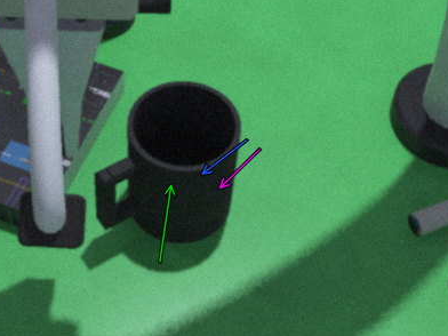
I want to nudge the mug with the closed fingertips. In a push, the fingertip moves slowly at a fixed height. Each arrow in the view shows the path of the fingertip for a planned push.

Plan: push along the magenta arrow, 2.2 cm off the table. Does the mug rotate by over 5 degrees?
Yes
